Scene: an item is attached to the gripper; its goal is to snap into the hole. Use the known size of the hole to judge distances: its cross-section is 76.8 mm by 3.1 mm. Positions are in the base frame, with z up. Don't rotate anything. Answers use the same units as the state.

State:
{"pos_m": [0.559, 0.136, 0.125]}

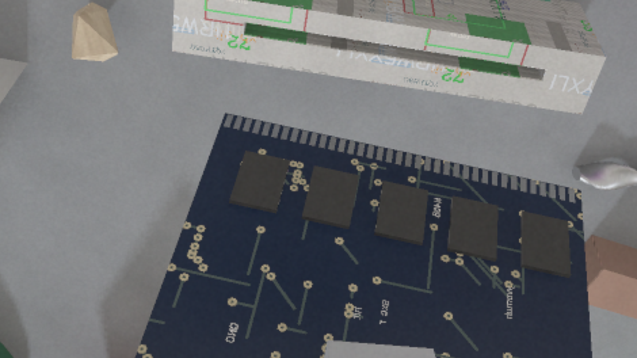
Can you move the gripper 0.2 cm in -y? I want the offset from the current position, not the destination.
[0.000, -0.002, 0.000]
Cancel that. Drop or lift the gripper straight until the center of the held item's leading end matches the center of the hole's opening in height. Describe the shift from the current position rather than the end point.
[0.000, 0.000, -0.042]
